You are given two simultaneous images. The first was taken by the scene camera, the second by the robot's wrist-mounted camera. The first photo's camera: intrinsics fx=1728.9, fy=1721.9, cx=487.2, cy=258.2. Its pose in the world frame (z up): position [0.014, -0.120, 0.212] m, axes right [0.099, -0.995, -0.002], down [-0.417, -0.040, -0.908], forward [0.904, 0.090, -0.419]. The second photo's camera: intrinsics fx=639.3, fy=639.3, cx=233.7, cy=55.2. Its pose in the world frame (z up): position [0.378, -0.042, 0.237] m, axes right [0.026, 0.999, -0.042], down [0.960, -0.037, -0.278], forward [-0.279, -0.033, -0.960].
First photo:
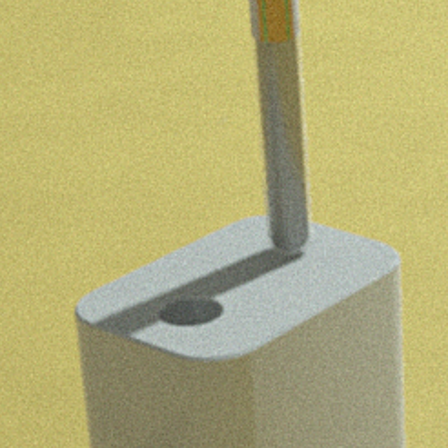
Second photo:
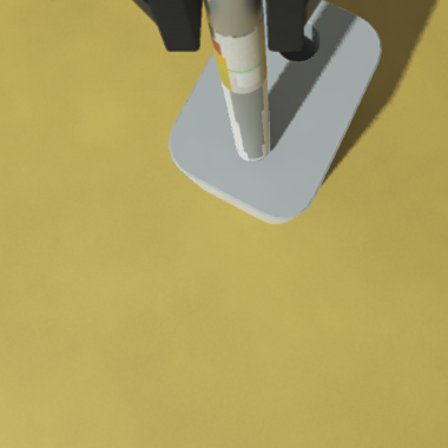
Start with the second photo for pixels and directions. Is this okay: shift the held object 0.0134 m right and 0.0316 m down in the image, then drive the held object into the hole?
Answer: No. That move goes the wrong way. Tilt the held object's rear end 9° down in the image, pivoting on its bottom. Move the held object 0.0134 m right and 0.0316 m up in the image. Then guide it straight in.
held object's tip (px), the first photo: (290, 243)
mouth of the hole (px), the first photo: (190, 311)
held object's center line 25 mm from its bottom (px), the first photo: (283, 144)
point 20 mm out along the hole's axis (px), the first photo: (183, 221)
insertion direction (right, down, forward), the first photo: [0.00, 0.91, 0.42]
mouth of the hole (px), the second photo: (297, 40)
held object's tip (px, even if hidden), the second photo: (253, 146)
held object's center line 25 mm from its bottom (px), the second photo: (249, 115)
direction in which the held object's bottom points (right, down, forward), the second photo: [0.07, 0.43, 0.90]
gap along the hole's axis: 0.0018 m
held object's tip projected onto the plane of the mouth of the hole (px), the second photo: (253, 147)
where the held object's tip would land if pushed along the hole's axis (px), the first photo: (290, 251)
